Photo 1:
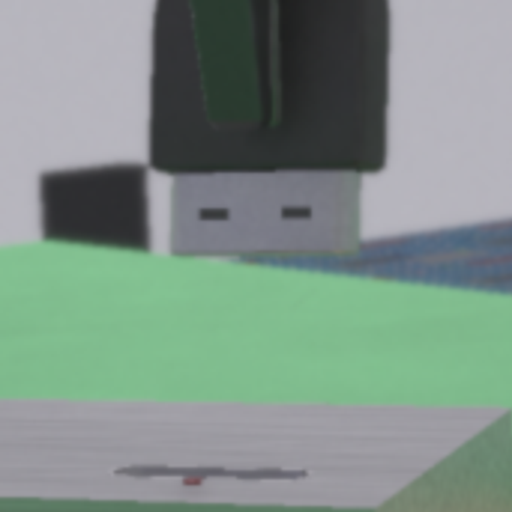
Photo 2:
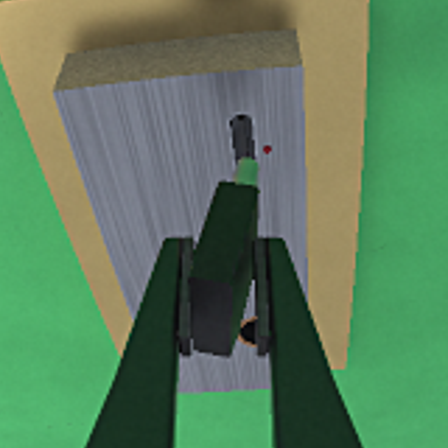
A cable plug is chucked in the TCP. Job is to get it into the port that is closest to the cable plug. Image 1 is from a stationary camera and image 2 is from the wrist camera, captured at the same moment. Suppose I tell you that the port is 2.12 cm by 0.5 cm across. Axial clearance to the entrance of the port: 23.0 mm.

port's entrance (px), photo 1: [210, 473]
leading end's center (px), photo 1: [263, 255]
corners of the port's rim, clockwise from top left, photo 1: [106, 475], [124, 465], [314, 470], [299, 480]
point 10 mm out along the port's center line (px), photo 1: [205, 378]
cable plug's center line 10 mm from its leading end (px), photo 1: [266, 157]
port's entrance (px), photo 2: [244, 150]
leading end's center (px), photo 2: [247, 196]
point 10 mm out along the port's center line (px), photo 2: [245, 179]
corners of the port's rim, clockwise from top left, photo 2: [228, 115], [251, 113], [258, 183], [237, 184]
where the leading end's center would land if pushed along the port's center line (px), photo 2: [244, 126]
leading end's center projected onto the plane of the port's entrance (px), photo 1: [273, 476]
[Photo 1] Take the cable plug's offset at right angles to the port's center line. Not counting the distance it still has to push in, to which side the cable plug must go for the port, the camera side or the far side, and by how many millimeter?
To the far side, 3.0 mm.
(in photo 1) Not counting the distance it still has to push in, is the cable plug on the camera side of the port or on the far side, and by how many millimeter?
On the camera side, 3.0 mm.
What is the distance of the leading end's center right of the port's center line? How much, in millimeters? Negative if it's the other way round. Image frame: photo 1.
+6.4
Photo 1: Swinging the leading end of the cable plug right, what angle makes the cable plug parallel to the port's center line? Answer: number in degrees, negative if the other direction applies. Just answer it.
+4
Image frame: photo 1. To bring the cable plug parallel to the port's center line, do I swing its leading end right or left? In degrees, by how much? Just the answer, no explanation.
right, 4°
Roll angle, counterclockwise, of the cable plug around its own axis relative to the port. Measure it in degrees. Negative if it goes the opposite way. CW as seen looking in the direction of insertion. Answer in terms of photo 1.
-6
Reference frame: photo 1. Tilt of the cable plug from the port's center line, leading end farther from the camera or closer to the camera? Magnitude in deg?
closer, 12°
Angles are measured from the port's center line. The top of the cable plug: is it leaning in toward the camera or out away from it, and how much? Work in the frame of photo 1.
Out away from the camera, 12 degrees
